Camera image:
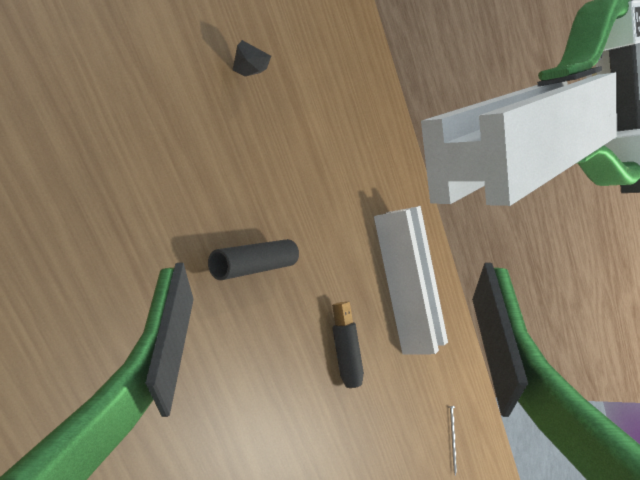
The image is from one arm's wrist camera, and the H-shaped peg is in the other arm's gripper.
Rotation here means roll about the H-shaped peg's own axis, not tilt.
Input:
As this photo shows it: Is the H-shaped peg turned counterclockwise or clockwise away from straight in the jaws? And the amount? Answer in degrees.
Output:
3.8° clockwise
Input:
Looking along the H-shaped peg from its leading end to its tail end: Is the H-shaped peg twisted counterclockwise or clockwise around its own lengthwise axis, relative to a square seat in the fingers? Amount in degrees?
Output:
3.8° clockwise
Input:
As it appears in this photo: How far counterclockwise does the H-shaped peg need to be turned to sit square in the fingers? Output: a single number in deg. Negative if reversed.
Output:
3.8
